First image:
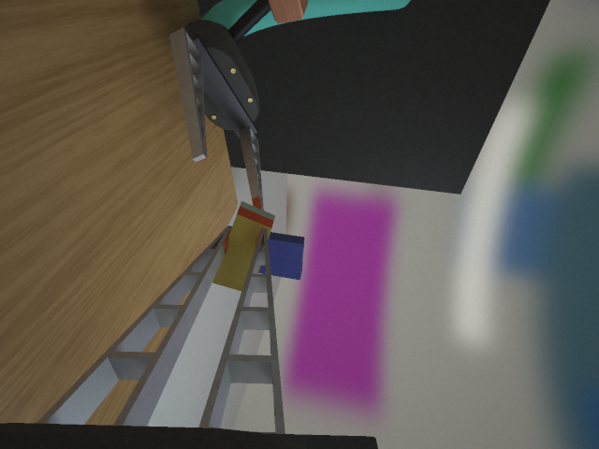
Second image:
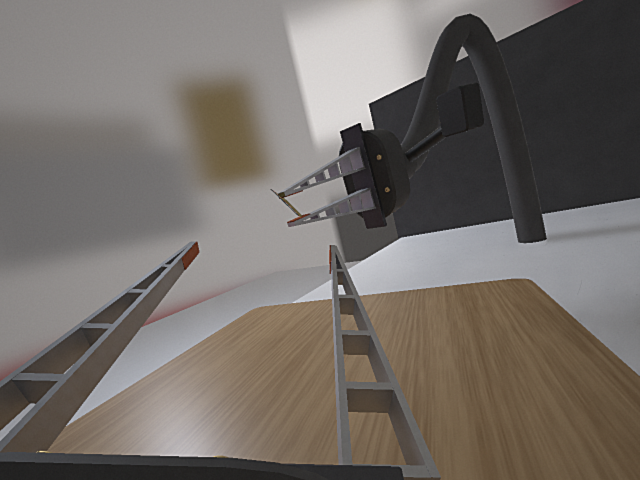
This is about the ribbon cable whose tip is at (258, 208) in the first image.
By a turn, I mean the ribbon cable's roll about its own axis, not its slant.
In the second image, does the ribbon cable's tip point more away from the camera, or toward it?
toward
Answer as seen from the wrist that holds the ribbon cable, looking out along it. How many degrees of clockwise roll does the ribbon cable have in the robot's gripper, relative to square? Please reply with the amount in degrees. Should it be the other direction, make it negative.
29
